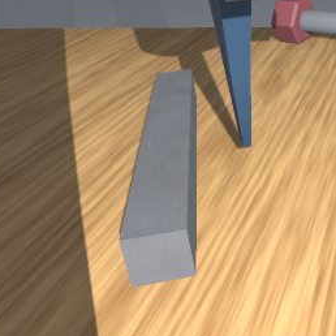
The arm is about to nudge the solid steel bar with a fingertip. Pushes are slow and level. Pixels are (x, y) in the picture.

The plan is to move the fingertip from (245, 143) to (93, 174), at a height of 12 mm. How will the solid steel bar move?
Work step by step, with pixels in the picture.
In the picture, it goes mostly left.
The center of mass is at (170, 145).
The push's line passes below the center of mass.
Pushing left, below the center of mass, turns it clockwise.
Answer: It slides, and turns clockwise by about 30° (seen from above).
